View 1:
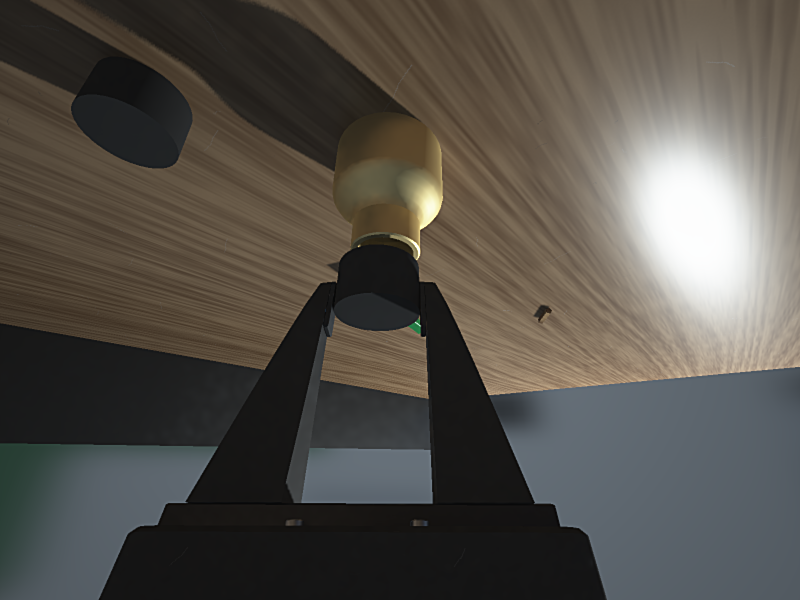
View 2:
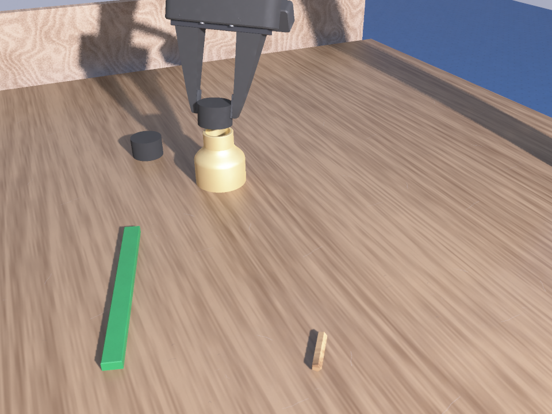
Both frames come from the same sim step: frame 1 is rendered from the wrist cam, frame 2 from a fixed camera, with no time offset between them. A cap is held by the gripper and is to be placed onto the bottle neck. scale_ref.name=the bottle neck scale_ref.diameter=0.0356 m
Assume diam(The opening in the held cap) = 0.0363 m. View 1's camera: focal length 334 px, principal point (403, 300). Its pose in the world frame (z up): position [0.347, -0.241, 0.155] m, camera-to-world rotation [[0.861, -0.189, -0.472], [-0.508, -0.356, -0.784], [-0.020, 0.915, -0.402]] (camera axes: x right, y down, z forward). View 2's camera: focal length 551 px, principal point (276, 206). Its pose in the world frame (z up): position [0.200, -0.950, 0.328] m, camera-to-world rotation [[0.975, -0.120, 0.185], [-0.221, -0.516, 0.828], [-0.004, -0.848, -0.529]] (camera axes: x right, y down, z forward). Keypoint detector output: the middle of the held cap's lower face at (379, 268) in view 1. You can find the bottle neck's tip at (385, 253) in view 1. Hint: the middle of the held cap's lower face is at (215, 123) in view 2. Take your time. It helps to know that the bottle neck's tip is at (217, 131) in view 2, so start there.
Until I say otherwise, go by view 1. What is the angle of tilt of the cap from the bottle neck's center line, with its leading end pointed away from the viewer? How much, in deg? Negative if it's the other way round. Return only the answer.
5
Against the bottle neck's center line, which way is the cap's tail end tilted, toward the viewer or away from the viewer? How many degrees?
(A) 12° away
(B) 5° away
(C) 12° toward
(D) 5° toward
D
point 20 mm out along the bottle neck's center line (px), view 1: (383, 288)
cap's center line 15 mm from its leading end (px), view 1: (378, 294)
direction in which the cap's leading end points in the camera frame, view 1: [0.00, -0.88, 0.48]
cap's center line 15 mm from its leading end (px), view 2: (215, 111)
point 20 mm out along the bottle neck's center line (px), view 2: (216, 114)
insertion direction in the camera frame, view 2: [0.00, 0.85, 0.53]
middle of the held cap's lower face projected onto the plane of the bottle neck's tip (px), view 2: (215, 130)
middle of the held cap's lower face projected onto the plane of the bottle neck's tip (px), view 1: (380, 253)
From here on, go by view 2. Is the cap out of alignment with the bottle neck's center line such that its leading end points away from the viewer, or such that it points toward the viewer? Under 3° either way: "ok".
toward
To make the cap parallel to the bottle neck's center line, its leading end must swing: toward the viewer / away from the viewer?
away
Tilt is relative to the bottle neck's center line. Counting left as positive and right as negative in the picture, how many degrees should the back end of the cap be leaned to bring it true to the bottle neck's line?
3°
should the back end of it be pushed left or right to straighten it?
left
